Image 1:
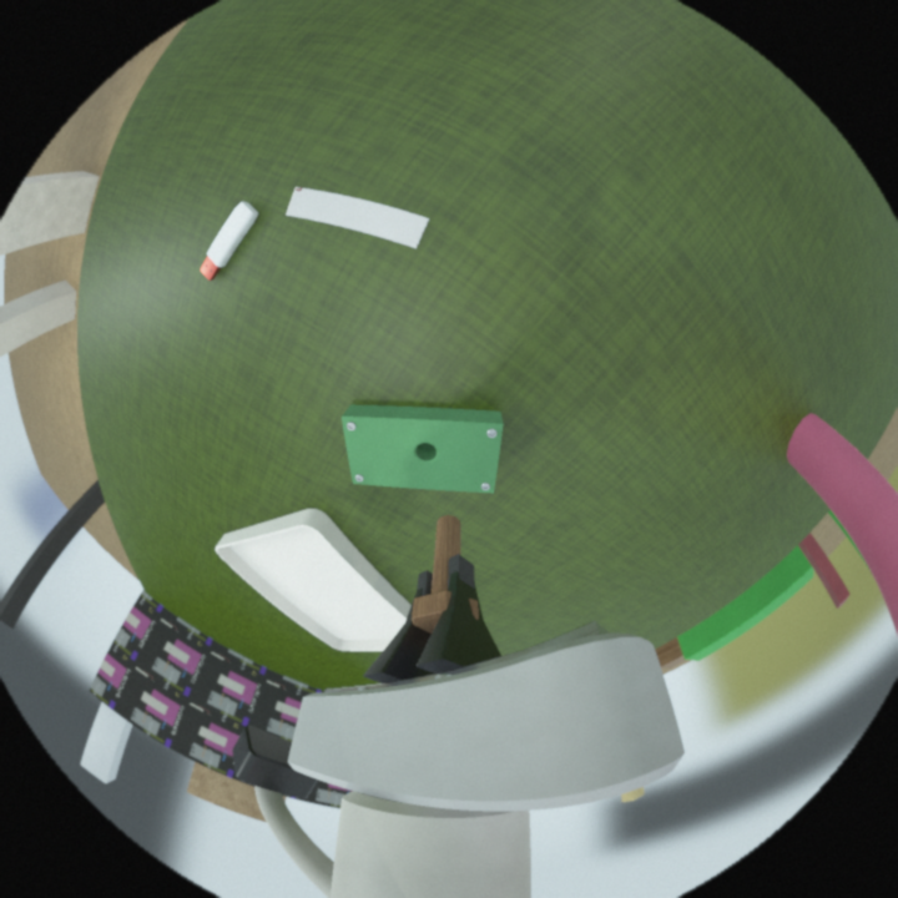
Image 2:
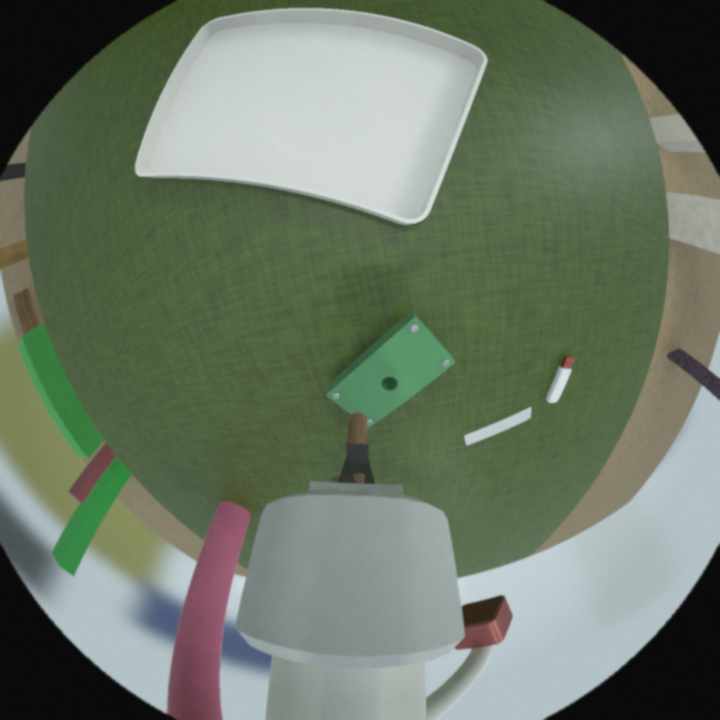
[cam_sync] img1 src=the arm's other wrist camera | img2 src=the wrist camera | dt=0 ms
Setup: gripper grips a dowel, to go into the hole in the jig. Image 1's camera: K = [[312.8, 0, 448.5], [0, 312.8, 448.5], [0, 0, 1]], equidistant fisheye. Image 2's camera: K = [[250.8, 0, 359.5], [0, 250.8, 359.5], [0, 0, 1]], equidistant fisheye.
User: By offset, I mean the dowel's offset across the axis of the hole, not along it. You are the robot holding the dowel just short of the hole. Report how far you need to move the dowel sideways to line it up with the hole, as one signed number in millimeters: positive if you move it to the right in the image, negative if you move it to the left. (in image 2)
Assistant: +21.9 mm
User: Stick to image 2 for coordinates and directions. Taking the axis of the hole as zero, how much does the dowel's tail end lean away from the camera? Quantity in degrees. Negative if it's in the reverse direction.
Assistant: 3
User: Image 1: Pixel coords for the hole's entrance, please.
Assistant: [425, 452]
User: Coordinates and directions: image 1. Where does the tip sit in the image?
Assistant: [448, 523]
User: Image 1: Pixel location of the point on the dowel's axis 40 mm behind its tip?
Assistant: [446, 592]
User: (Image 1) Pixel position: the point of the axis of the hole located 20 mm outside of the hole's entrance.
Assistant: [421, 474]
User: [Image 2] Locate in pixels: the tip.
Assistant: [357, 419]
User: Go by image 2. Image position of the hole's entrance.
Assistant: [389, 384]
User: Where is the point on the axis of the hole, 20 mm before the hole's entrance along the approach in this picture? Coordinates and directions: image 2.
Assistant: [391, 400]
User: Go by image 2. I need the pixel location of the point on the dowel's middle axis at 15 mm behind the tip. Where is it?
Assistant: [356, 437]
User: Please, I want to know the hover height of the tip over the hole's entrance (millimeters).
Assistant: 38.8 mm
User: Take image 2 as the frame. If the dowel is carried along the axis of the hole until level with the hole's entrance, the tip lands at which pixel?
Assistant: [359, 384]
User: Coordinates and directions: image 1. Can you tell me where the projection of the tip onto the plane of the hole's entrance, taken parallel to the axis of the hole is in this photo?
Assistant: [452, 476]
